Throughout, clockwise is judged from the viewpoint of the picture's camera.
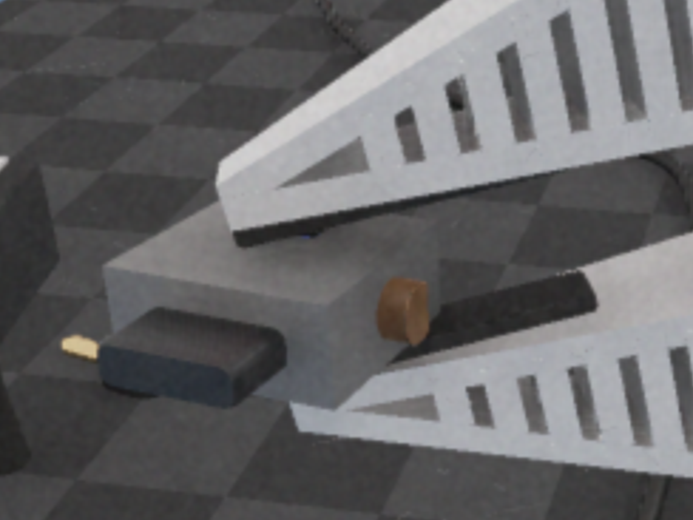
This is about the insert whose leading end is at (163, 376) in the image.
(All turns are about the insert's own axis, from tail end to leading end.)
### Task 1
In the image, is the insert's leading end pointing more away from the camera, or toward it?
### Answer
Toward

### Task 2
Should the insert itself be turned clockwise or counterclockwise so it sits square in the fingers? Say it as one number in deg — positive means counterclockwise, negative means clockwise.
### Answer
11

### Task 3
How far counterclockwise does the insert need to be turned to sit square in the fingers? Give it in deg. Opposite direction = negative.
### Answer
11
